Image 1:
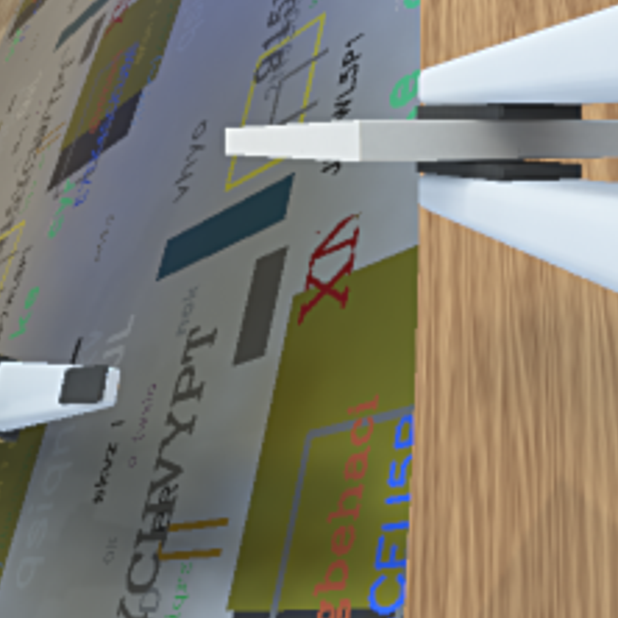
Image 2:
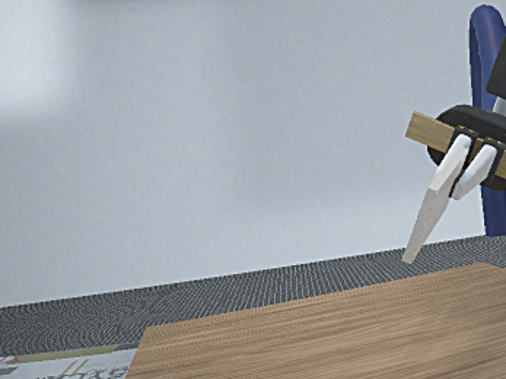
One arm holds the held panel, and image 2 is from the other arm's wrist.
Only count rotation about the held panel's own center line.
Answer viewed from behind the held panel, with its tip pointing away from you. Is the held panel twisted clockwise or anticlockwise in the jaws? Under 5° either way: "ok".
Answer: ok
